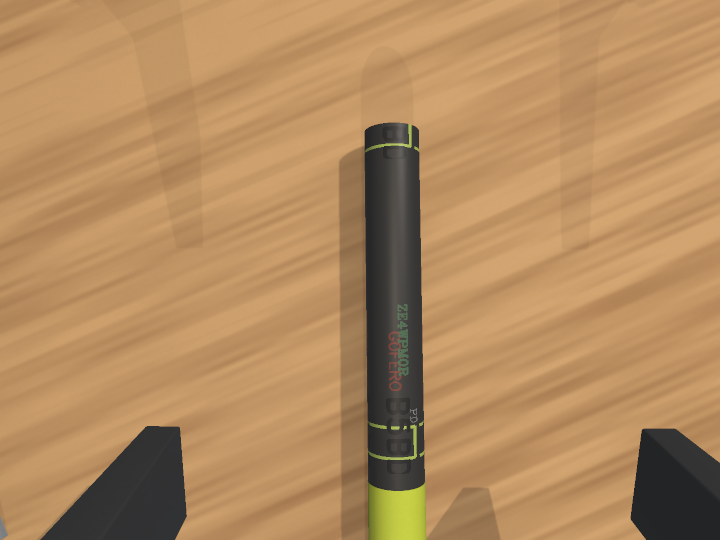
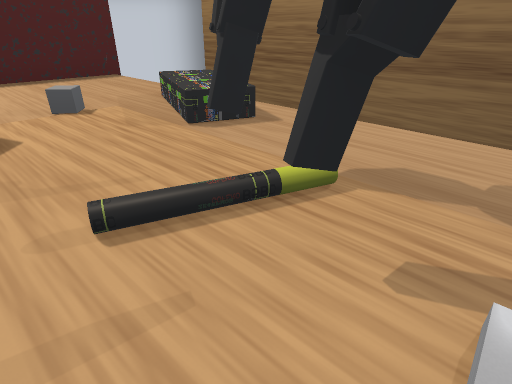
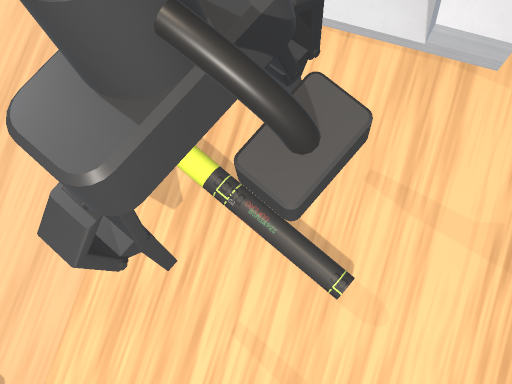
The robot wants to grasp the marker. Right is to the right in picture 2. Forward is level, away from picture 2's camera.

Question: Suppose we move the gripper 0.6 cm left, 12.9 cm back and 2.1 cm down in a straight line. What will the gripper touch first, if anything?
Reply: The stepped block
